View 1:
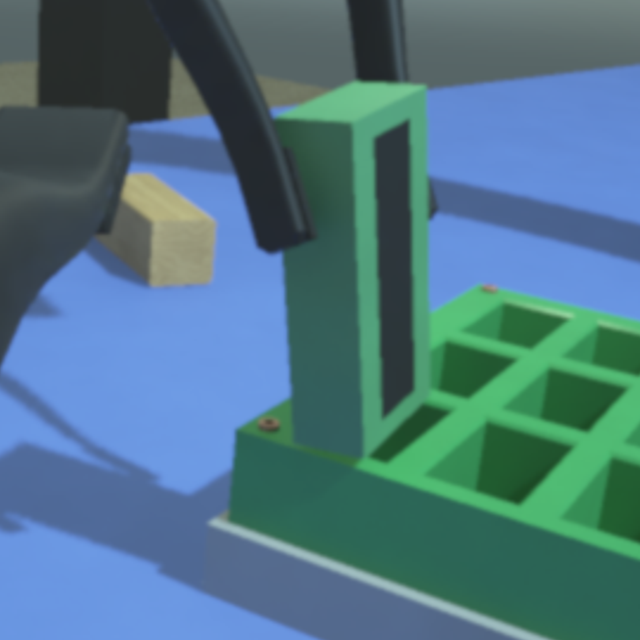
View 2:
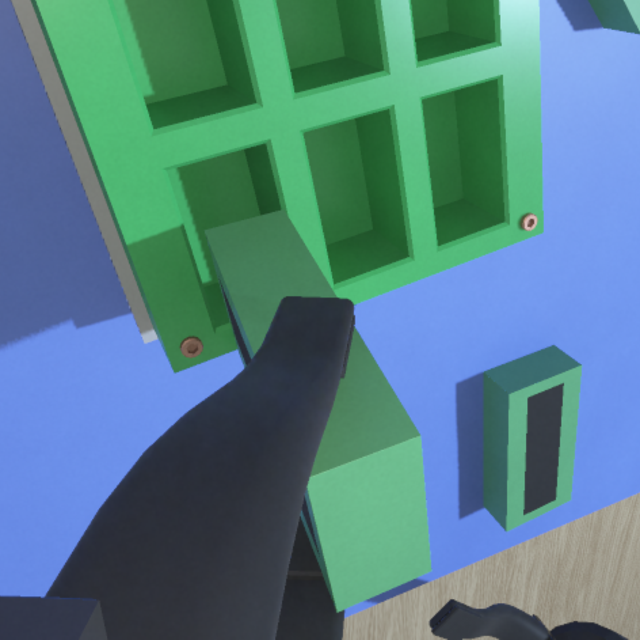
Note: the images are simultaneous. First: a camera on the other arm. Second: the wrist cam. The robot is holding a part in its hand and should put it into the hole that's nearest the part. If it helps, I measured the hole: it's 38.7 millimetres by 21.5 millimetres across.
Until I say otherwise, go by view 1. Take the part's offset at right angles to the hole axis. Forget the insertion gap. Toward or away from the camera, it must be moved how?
Away from the camera
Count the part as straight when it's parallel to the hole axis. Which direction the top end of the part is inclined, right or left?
It is inclined to the left.
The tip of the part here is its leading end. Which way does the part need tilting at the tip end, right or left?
Left
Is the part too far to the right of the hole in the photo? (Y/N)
N
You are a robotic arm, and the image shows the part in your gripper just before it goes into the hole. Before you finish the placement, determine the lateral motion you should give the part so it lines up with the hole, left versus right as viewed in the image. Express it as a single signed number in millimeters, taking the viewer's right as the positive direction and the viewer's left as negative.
+3.3 mm
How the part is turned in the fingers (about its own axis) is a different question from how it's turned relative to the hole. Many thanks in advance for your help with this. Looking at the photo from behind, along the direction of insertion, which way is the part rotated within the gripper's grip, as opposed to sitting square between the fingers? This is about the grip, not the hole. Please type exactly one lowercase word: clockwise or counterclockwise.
counterclockwise
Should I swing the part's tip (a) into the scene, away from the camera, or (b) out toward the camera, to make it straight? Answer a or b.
b
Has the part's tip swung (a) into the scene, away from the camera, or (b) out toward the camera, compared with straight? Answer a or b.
a
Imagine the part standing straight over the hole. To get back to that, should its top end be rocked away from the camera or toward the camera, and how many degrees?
Away from the camera, 3.9 degrees.
